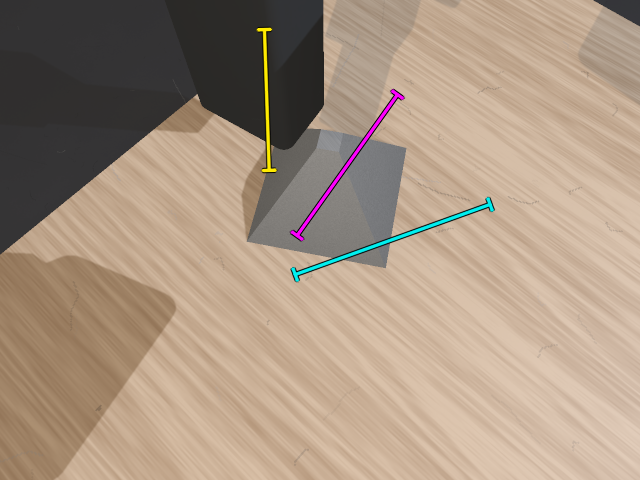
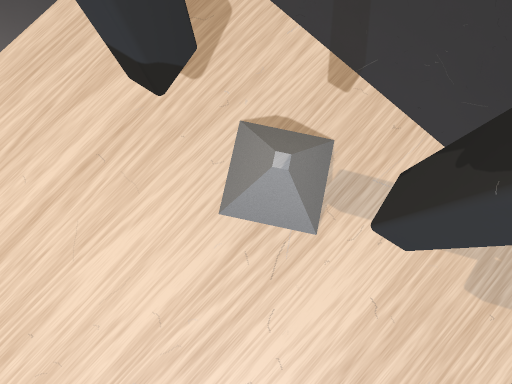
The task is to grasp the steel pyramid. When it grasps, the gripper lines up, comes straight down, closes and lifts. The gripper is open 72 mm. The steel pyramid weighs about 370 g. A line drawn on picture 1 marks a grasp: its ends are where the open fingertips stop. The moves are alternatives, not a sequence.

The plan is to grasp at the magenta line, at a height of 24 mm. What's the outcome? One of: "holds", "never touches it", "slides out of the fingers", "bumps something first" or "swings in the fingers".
slides out of the fingers

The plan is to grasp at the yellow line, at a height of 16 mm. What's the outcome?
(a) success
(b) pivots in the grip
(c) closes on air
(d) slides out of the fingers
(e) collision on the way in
e

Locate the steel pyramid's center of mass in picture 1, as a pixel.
[329, 179]
